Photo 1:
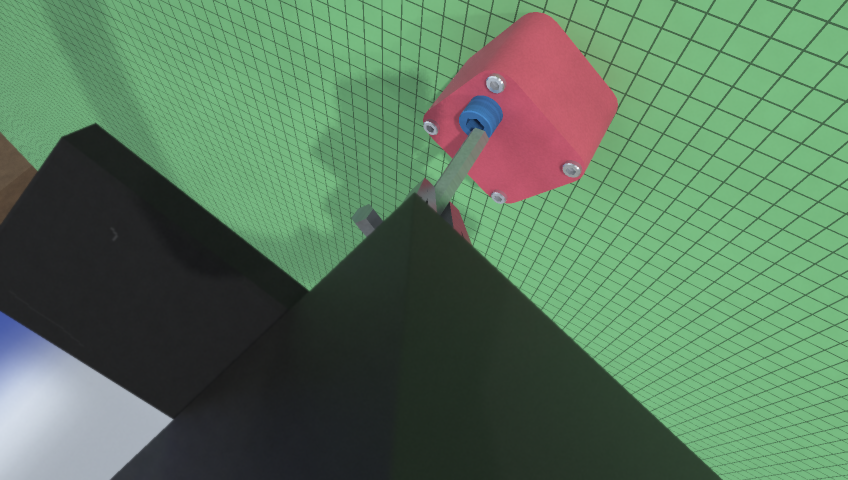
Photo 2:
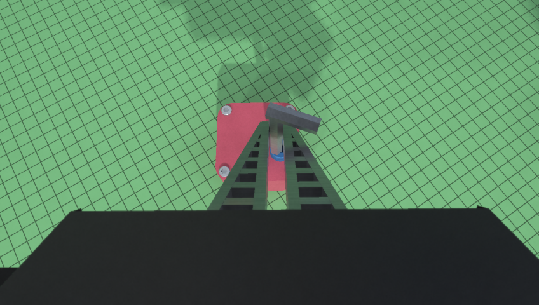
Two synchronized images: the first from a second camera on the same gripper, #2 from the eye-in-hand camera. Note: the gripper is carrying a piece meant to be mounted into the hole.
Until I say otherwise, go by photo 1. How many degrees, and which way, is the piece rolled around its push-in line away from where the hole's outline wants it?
20° clockwise.

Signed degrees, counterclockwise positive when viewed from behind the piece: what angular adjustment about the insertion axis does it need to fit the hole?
+20

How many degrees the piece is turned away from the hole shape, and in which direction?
20° clockwise

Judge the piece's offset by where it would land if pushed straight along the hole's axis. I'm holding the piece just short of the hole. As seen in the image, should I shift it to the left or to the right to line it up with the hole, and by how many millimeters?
To the left, 3.0 mm

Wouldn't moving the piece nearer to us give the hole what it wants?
No

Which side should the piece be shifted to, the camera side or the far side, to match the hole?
The far side, 1.1 mm.

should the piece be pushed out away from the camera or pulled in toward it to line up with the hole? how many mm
pushed out away from the camera, 1.1 mm
